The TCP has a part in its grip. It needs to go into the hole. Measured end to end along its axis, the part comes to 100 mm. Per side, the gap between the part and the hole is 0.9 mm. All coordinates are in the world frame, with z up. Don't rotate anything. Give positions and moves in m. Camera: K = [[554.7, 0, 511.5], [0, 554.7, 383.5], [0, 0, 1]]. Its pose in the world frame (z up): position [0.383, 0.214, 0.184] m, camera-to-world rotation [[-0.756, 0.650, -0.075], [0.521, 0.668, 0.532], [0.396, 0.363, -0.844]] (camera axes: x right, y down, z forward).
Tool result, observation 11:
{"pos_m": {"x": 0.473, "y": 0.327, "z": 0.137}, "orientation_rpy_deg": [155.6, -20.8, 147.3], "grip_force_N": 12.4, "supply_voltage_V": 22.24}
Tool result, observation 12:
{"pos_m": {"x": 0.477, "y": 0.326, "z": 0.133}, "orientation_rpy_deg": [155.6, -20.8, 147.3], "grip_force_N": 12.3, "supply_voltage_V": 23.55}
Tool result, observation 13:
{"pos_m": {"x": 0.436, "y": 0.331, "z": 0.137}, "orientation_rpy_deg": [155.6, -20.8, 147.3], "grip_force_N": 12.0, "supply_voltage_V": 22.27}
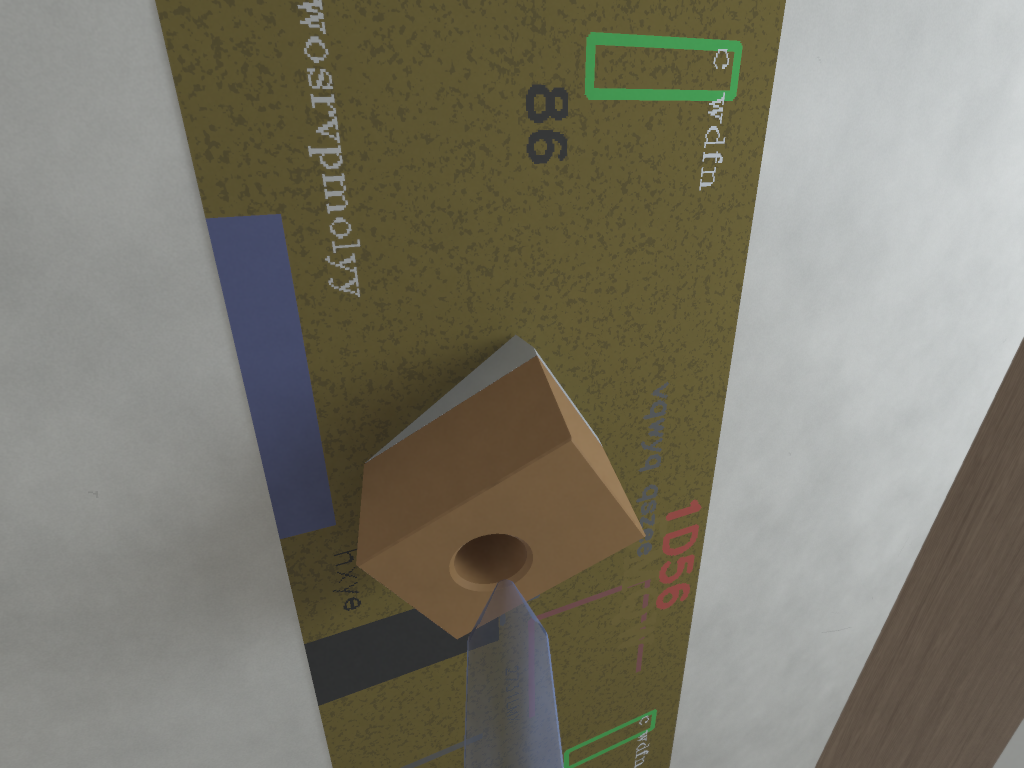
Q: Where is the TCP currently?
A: {"x": 0.436, "y": 0.331, "z": 0.137}
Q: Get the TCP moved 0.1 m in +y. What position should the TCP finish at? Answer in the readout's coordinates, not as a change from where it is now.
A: {"x": 0.436, "y": 0.431, "z": 0.137}
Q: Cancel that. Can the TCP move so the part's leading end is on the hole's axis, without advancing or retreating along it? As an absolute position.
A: {"x": 0.439, "y": 0.331, "z": 0.136}
